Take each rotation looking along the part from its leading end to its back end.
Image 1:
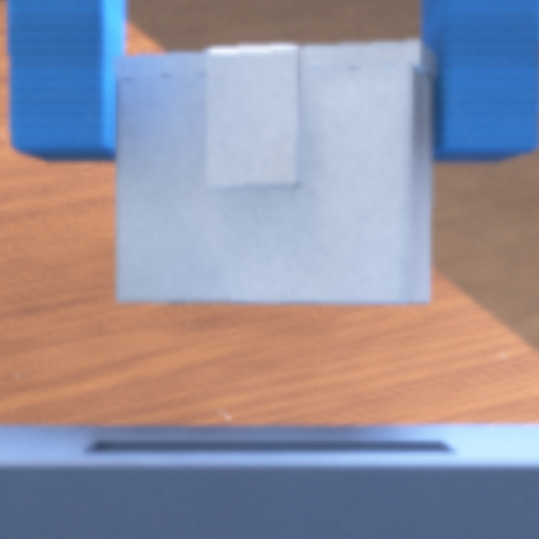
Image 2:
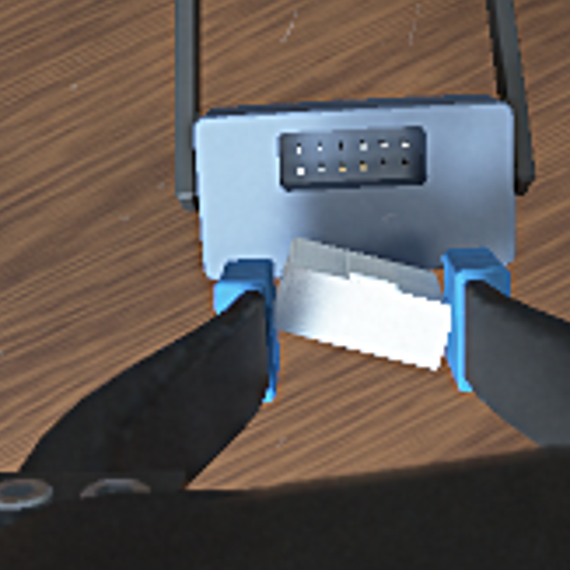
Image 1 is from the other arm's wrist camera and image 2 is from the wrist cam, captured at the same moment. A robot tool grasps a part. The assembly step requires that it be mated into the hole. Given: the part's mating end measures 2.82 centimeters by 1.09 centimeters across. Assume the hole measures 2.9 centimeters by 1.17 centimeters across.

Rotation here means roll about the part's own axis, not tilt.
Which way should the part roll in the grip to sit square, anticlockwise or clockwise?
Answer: Clockwise
